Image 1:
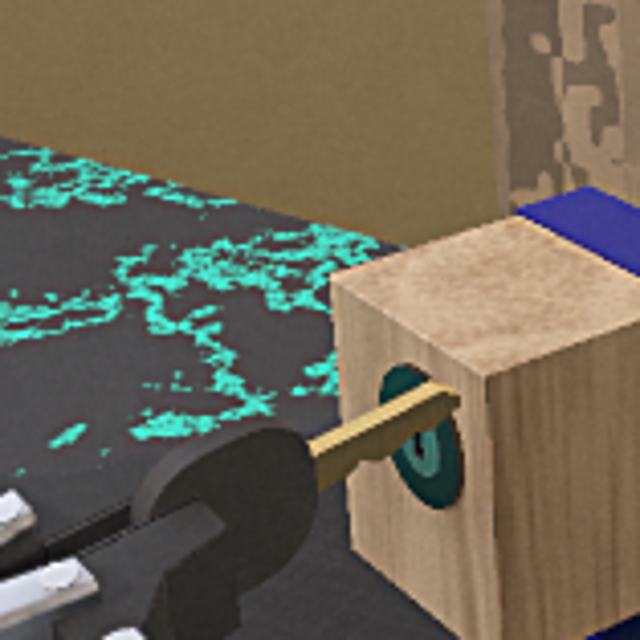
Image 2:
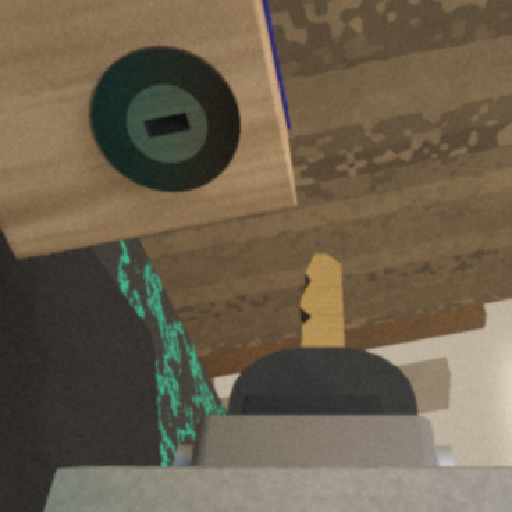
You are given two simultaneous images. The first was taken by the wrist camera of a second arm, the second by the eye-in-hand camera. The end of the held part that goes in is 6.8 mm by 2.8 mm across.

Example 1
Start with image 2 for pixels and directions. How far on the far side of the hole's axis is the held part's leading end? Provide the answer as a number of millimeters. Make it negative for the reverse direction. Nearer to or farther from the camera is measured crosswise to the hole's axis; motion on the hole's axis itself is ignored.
+21
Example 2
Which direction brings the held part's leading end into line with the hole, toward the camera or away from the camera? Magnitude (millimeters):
Toward, 21 mm
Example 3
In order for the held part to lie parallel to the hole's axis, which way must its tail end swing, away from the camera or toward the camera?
Toward
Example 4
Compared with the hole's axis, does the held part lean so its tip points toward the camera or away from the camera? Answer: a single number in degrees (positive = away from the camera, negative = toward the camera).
-4
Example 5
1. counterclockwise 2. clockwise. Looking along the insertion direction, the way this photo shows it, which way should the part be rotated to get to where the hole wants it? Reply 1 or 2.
1
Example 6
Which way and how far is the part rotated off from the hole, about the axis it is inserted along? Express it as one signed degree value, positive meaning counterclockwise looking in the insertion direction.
-9°
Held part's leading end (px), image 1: (454, 396)
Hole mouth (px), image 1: (417, 437)
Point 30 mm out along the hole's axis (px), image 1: (243, 503)
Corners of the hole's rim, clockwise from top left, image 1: (411, 414), (421, 421), (424, 461), (414, 453)
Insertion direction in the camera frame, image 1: [0.77, -0.21, 0.60]
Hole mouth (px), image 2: (167, 125)
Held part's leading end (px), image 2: (320, 260)
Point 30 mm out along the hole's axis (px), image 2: (150, 214)
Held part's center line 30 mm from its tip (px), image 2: (322, 383)
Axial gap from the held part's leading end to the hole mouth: 8 mm
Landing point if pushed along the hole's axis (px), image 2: (316, 237)
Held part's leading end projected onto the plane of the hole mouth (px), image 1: (500, 379)
